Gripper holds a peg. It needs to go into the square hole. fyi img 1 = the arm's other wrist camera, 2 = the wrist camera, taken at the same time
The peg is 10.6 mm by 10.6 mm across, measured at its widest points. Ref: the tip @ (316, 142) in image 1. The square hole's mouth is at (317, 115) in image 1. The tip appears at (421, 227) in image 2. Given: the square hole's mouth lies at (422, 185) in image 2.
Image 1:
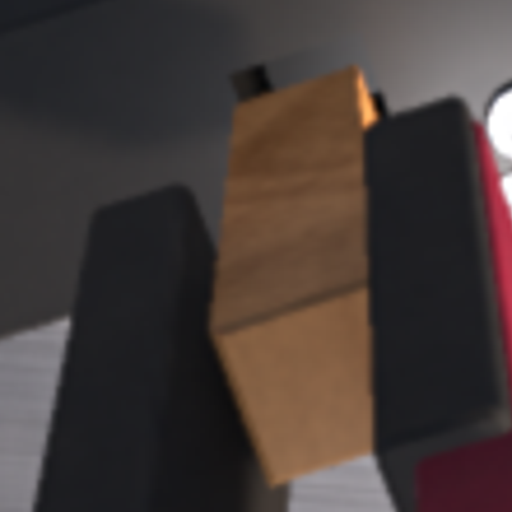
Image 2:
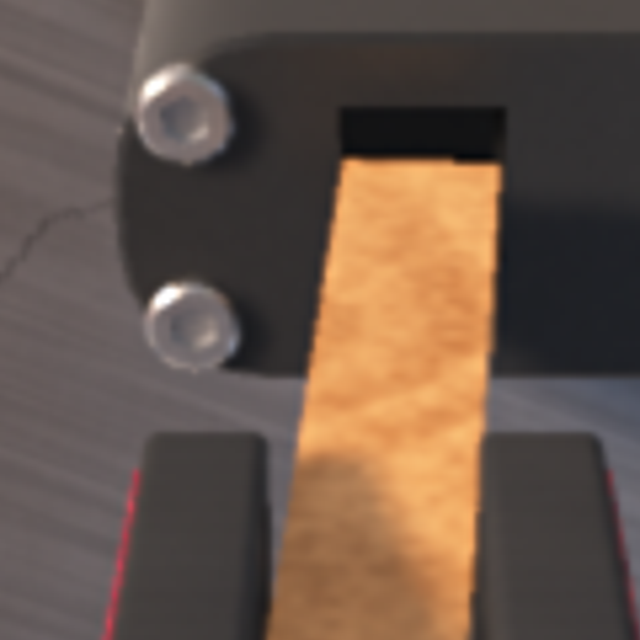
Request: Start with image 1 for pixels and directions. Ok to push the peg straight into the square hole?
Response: Not yet. Swing the peg's rear end 6° away from the viewer, pivoting on its tip. Then push it straight in.
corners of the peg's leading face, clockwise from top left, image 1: (243, 108), (352, 70), (389, 177), (281, 213)
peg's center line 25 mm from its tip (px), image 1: (319, 224)
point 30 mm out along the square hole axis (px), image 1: (306, 247)
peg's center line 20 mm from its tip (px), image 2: (404, 379)
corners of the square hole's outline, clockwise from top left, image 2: (339, 107), (507, 107), (503, 260), (340, 260)
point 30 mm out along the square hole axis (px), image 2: (429, 374)
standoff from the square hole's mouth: 7.3 mm
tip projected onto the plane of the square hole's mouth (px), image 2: (419, 186)
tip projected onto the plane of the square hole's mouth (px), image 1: (319, 114)

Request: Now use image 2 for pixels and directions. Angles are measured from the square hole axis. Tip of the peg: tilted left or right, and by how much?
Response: Right by 4°

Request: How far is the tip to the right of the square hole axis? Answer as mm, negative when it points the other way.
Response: -0.2
